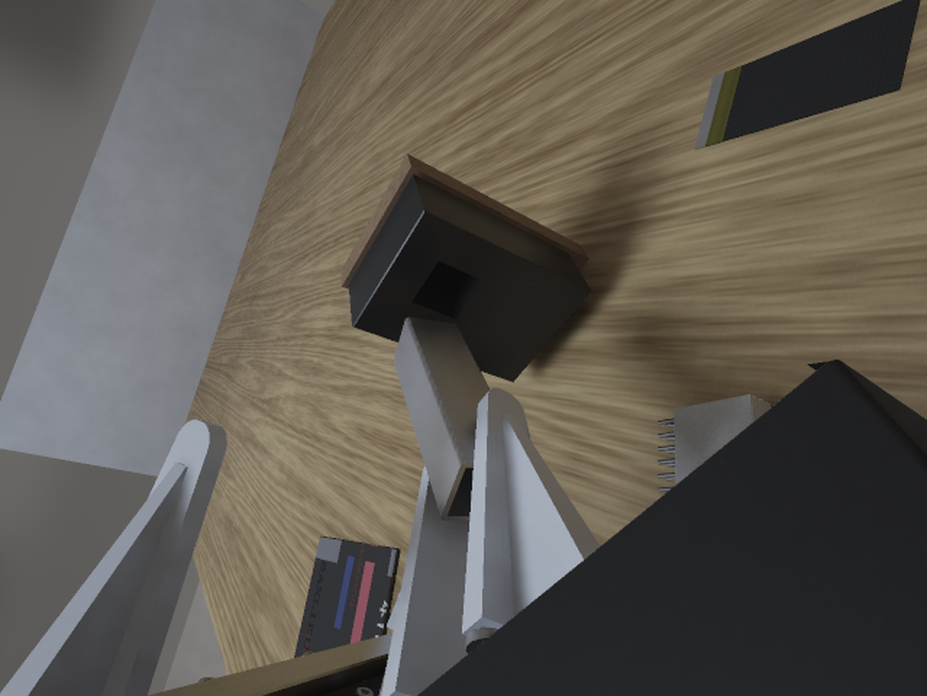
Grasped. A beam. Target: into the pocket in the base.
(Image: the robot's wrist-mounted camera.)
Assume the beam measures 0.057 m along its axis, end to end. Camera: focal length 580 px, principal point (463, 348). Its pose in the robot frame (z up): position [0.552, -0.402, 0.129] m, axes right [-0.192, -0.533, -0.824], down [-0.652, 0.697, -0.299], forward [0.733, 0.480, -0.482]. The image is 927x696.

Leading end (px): (425, 344)
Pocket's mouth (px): (447, 291)
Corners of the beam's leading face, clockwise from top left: (405, 316), (458, 324), (443, 369), (392, 363)
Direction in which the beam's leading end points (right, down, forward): [-0.26, -0.52, 0.82]
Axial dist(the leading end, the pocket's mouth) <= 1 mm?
No
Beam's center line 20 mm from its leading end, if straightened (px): (436, 395)
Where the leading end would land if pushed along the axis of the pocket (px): (414, 296)
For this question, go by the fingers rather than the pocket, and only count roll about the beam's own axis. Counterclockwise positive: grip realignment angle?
-14°
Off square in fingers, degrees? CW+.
-14°
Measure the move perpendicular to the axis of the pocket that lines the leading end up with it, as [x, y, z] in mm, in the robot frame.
[0.0, -5.9, -8.3]
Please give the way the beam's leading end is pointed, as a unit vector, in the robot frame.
[0.99, 0.17, -0.02]
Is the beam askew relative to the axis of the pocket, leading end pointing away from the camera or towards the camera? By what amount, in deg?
8 degrees away
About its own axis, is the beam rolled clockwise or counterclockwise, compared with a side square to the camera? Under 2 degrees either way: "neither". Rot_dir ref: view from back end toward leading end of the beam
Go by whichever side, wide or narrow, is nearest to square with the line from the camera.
Clockwise
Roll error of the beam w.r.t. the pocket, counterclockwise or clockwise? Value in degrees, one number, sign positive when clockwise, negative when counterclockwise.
-13
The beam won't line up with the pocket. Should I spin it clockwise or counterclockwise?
Spin it 13° clockwise.
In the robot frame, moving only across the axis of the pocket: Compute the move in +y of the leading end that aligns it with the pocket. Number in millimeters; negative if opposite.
-5.9
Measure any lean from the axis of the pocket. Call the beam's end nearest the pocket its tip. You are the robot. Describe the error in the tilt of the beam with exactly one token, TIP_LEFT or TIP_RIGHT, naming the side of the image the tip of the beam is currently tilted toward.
TIP_LEFT
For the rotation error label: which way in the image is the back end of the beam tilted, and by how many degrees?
Right, 6°
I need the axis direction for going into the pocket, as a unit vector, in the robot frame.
[1.00, 0.00, 0.00]
